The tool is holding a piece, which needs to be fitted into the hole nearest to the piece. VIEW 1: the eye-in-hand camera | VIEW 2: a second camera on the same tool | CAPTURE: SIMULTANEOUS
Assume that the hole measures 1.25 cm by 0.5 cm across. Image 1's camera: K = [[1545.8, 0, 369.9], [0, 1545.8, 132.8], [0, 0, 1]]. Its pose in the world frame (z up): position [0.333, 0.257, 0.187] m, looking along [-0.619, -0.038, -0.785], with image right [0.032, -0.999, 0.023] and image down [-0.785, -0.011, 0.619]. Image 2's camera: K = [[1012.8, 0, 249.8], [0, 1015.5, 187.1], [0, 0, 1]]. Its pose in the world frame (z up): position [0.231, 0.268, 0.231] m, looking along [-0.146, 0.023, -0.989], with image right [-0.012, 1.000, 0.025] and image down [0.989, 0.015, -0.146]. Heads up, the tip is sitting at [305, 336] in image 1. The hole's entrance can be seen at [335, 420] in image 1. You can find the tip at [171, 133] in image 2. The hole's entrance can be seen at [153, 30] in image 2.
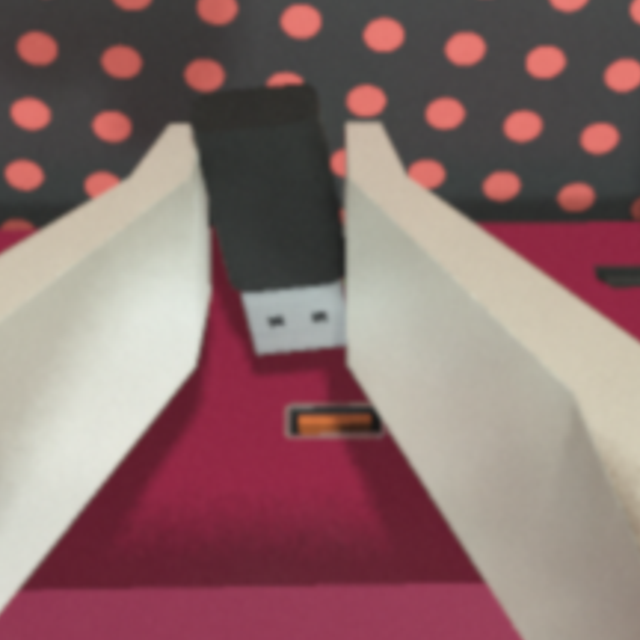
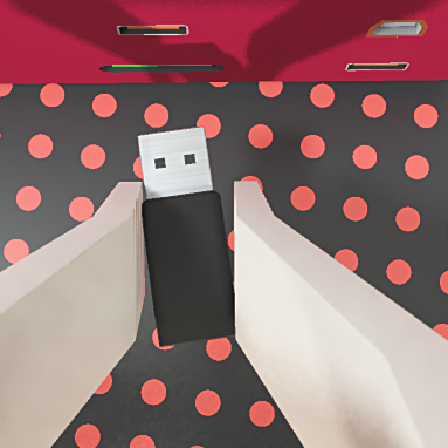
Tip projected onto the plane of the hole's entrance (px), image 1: [308, 445]
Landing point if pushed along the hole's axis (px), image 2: [170, 23]
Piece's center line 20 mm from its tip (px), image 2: [186, 242]

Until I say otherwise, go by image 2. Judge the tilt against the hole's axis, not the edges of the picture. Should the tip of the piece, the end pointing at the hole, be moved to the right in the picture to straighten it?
Yes

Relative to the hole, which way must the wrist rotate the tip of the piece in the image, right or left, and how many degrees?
Right, 7 degrees
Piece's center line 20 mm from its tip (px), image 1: [279, 221]
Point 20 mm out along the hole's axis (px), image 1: [333, 314]

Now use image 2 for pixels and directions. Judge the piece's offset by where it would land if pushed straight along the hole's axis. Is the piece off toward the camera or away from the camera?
toward the camera
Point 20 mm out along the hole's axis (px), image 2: [153, 135]

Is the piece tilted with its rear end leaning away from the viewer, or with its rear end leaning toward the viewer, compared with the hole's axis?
Toward

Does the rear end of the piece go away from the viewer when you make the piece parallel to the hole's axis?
Yes
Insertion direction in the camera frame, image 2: [-0.02, -0.99, 0.15]
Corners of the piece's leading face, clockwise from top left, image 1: [257, 327], [352, 318], [353, 345], [256, 355]
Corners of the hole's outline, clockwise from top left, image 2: [118, 26], [186, 25], [187, 33], [120, 34]

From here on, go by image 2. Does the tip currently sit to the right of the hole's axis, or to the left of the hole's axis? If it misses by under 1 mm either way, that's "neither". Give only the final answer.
Right

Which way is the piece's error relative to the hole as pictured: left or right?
Right

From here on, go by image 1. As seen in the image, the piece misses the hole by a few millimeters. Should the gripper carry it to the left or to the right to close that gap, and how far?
To the right, 3.7 mm

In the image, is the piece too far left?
Yes

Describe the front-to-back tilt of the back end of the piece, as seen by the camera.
Leaning toward the camera

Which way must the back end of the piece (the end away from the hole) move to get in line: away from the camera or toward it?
Away from the camera

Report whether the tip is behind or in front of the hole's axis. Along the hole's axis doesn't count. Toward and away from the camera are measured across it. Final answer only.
In front

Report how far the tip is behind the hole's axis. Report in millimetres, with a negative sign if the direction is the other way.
-4.2
